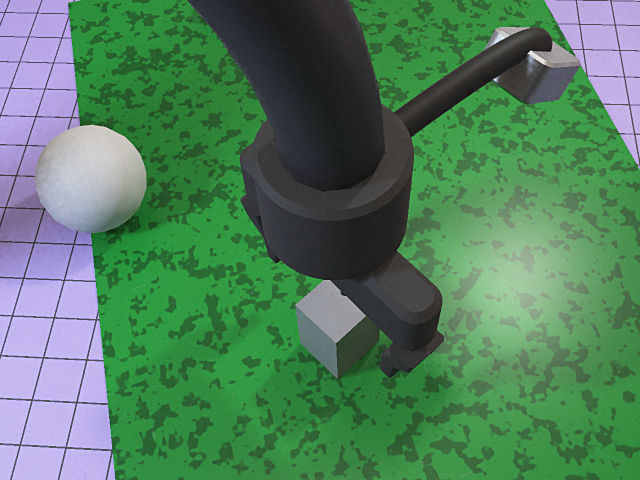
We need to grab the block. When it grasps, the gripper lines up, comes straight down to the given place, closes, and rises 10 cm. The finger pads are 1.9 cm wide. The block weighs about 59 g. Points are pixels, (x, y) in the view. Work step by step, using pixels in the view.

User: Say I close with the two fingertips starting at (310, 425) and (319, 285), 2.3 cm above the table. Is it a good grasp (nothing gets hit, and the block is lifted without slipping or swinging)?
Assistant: Way in: clear.
The fingers overlap it by 3.0 cm from their tips.
They meet a corner or a slope.
That's too steep for friction to hold.
Answer: No.
